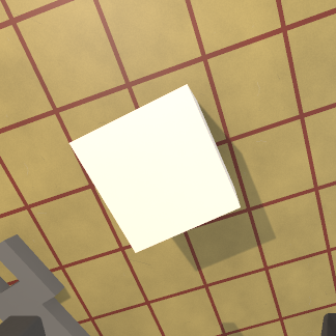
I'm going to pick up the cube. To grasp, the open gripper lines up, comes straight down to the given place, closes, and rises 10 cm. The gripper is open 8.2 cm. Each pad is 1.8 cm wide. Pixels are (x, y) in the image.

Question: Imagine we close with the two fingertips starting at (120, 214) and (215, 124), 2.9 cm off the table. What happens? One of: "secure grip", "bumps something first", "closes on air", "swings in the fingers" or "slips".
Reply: secure grip
